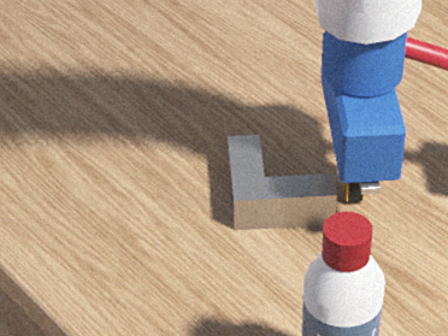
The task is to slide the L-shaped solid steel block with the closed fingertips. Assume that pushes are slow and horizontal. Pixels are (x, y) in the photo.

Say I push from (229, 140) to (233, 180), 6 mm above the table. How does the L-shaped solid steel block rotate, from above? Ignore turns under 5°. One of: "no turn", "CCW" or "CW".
CCW
